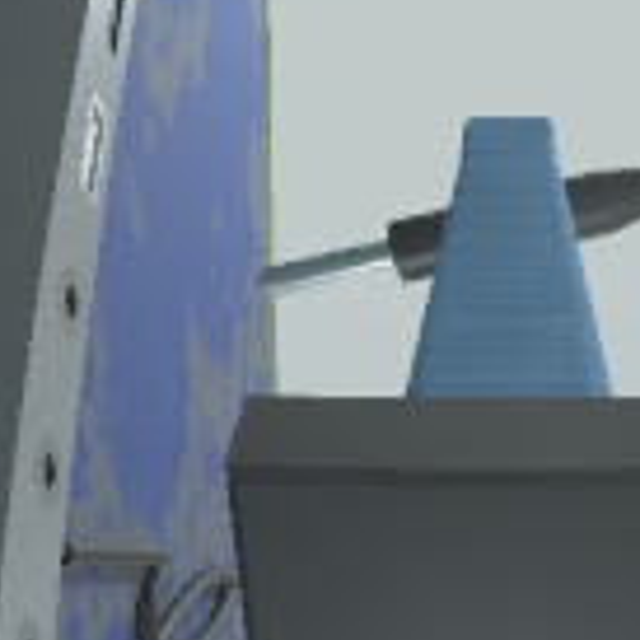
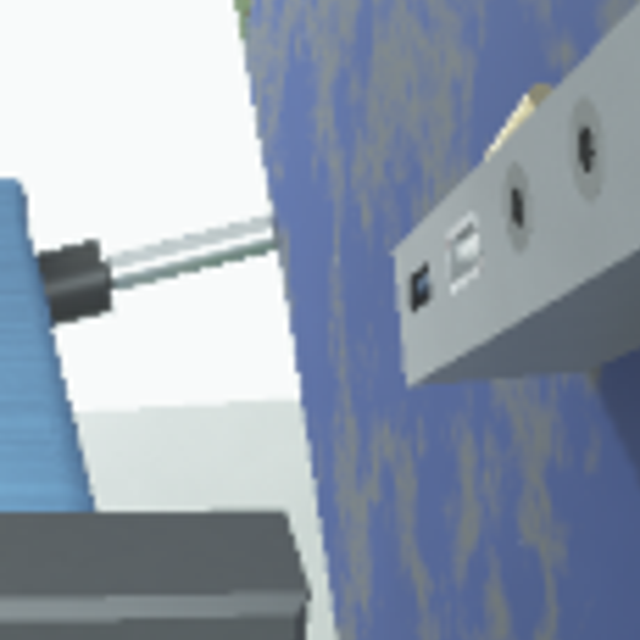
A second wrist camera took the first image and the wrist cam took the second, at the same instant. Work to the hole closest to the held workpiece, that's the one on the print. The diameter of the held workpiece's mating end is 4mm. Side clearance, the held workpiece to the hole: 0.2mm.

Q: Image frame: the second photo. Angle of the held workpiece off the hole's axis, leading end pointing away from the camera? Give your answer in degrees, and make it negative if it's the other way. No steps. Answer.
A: -5
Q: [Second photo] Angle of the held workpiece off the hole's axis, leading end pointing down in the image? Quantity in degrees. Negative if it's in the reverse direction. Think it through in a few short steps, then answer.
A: Leading end at (277, 231)
20 mm back along its center line: (87, 279)
If it were straight, that would be at (82, 243)
The difference has a component of 37.0 px down in the image
At about 9.83 px/mm, that's 37.0 / 9.83 = 3.8 mm
Its rear end leans asin(3.8 / 20) = 11° that way, so its leading end points up in the image
Final answer: -11
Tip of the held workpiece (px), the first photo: (261, 284)
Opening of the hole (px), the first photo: (71, 300)
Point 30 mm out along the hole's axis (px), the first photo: (298, 294)
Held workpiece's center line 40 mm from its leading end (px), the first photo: (571, 210)
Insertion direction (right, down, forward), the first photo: [-1.00, 0.05, 0.02]
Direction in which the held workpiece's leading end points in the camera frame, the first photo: [-0.97, 0.25, 0.08]
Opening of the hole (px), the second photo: (517, 207)
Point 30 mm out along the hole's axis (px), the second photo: (233, 226)
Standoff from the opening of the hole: 25.3 mm
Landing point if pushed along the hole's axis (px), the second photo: (514, 215)
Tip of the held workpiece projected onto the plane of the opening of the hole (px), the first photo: (71, 289)
